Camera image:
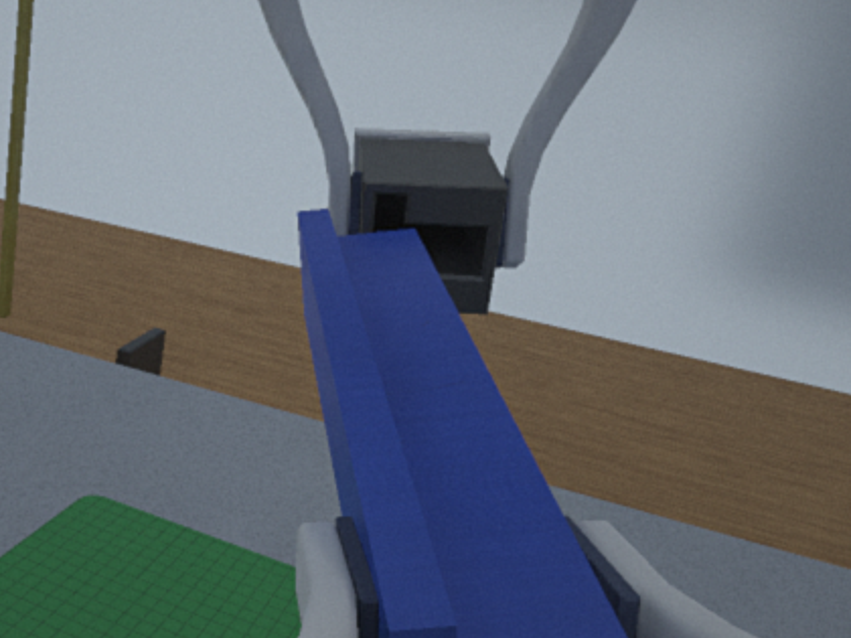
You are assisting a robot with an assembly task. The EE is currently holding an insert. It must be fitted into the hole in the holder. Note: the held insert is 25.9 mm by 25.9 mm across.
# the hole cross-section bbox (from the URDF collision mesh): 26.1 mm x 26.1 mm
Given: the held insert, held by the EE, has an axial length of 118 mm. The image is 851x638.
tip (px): (357, 259)
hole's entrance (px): (427, 250)
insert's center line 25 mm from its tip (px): (375, 310)
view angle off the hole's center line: 24°
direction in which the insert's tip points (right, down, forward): [-0.02, -0.47, 0.88]
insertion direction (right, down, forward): [0.10, -0.46, 0.88]
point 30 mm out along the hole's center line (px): (441, 308)
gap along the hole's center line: 8.0 mm
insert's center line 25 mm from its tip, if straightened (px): (360, 308)
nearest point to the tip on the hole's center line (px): (431, 264)
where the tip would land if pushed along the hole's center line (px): (356, 245)
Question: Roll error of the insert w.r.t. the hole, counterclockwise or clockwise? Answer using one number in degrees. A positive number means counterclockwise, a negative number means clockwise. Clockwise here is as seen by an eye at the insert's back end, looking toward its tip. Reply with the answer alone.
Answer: 6
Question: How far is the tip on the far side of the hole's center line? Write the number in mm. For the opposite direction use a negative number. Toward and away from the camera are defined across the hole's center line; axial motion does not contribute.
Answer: -4.2
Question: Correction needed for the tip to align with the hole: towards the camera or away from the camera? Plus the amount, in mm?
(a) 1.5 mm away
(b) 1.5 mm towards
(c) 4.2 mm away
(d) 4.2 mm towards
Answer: c
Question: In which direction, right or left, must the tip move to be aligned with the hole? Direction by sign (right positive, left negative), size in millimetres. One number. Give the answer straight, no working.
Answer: 16.0
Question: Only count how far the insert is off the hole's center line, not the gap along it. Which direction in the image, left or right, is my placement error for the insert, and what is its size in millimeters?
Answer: Left, 16.0 mm
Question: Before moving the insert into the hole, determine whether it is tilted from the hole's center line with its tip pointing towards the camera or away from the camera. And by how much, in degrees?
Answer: 2° towards
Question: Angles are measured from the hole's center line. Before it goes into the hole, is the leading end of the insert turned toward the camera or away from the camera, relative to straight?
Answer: toward
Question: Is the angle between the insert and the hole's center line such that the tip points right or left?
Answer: left
